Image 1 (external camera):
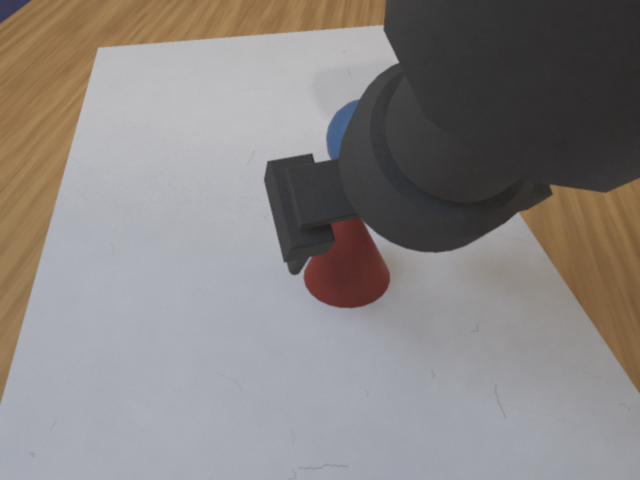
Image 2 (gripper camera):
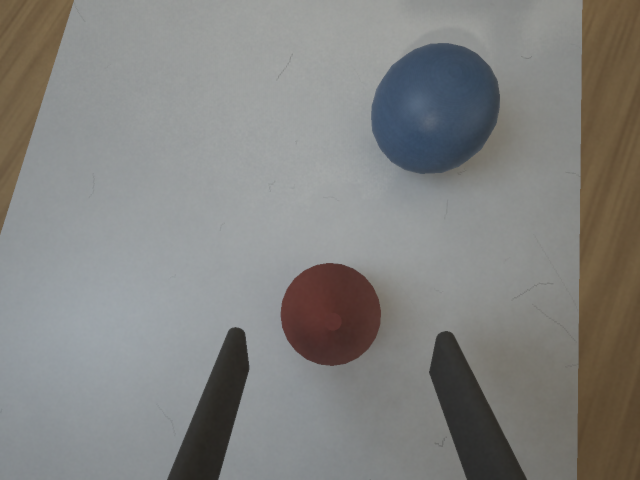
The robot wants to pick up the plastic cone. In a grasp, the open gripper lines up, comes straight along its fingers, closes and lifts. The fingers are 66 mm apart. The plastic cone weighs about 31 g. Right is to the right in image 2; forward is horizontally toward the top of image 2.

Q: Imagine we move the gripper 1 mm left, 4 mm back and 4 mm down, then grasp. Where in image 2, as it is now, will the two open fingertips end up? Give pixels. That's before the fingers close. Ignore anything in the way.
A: (248, 359) and (427, 363)

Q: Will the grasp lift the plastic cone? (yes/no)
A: no
